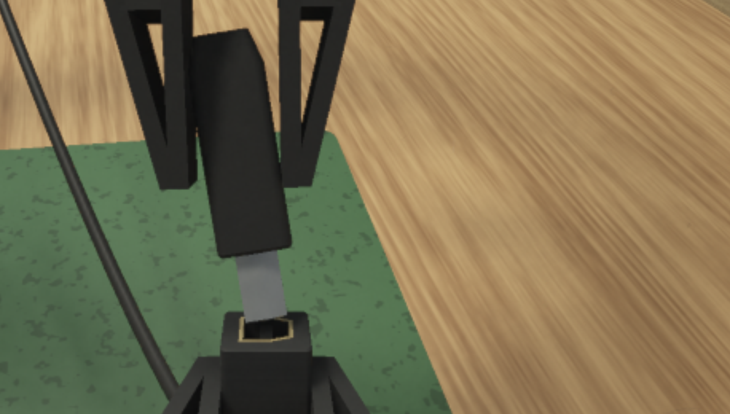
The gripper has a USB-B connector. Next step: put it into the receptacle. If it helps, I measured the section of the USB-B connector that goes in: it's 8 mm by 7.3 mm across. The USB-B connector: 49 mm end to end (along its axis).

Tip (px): [266, 316]
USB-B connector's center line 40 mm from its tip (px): [230, 91]
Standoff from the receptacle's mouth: 1.5 mm
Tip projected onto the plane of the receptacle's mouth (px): [266, 323]
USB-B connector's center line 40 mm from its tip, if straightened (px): [266, 89]
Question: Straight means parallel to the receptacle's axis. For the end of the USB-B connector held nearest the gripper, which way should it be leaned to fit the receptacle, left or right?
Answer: right
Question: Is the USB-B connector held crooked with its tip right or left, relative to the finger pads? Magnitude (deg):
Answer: Right, 8°
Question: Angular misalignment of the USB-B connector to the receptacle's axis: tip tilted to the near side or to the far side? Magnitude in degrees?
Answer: Near side, 13°
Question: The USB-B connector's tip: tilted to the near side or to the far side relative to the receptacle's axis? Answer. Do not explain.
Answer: Near side
